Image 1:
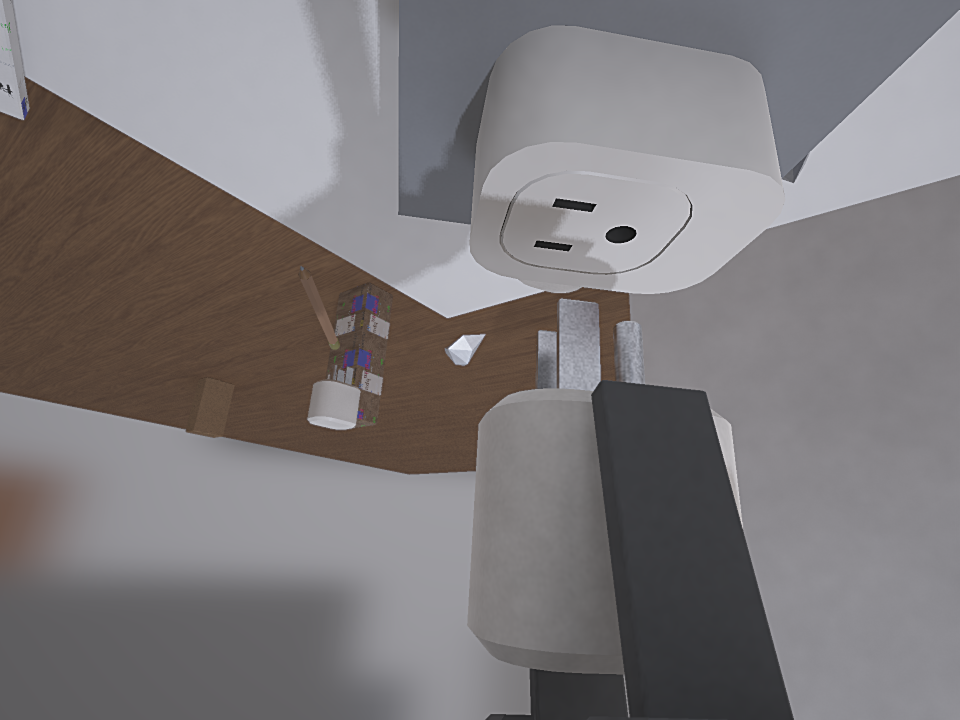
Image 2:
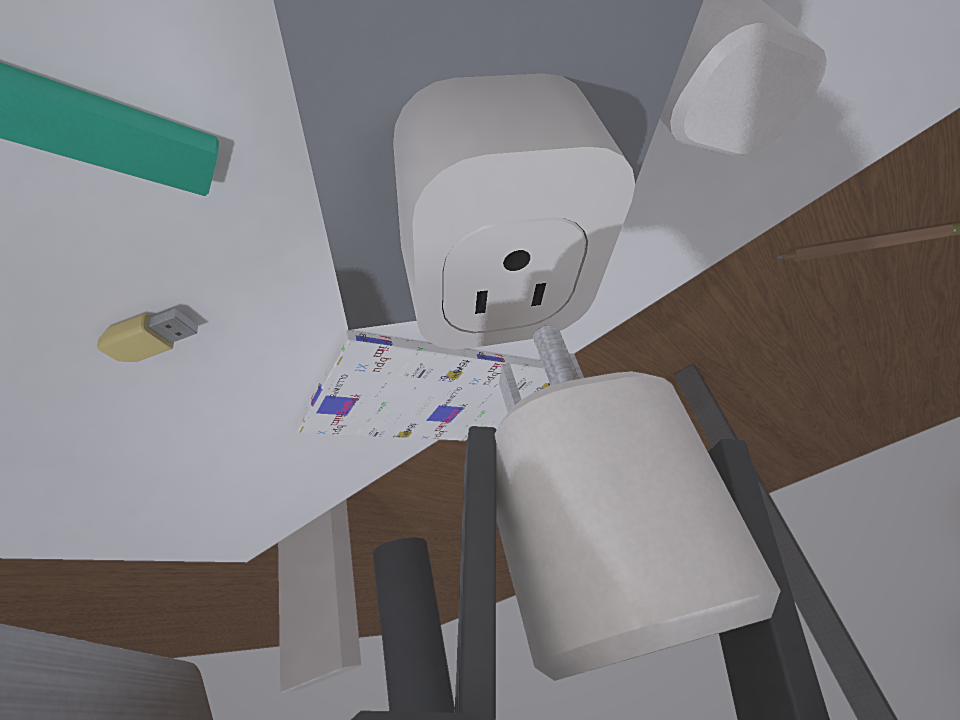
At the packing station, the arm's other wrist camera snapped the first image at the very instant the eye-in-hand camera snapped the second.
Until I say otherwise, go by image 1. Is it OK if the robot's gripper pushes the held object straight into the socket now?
Yes. It's lined up and straight, so push it straight in.

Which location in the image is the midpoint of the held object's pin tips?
[594, 321]

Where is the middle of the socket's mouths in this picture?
[590, 230]

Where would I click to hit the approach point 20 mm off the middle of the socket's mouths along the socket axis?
[592, 331]

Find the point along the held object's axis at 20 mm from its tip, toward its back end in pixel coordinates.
[597, 437]

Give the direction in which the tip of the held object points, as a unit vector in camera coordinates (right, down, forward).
[0.06, -0.94, 0.34]

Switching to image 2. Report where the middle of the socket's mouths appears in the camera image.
[513, 281]

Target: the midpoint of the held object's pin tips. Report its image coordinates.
[539, 351]

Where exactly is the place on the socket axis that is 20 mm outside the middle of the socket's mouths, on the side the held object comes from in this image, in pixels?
[542, 360]

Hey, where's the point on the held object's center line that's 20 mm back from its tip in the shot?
[575, 448]

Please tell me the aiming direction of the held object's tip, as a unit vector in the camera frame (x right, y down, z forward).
[-0.23, -0.81, 0.54]

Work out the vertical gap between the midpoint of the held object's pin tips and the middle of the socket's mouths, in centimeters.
1.81

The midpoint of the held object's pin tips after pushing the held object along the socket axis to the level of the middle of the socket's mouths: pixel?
[513, 280]

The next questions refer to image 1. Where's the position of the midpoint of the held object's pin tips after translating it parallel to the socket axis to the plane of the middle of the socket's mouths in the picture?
[591, 231]
